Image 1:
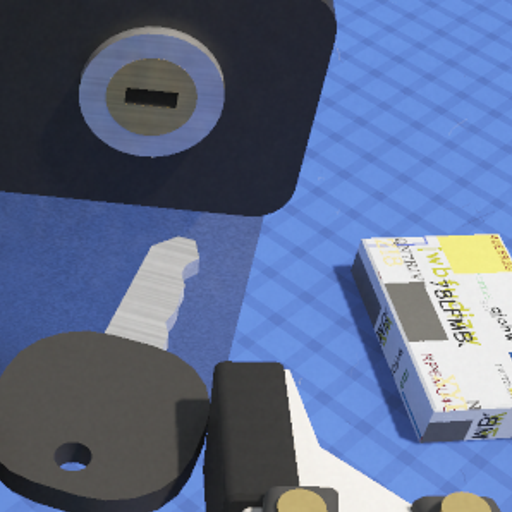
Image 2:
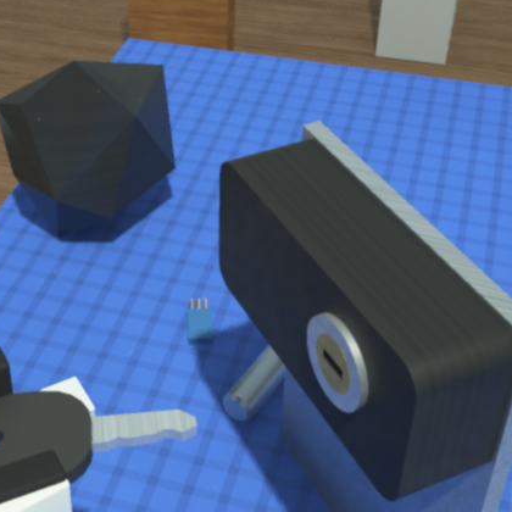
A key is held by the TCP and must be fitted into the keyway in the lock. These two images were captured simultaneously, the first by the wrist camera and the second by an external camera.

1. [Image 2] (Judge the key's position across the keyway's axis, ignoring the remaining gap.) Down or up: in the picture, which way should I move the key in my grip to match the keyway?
up

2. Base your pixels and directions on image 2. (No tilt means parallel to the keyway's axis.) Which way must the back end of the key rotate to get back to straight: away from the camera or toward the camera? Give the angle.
Toward the camera, 11.4°

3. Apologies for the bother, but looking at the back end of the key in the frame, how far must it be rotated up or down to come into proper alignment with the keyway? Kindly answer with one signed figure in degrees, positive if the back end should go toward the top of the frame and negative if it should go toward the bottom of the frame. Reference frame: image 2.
-14.0°

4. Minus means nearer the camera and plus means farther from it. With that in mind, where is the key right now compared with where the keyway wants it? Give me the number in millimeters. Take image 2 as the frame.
-5 mm
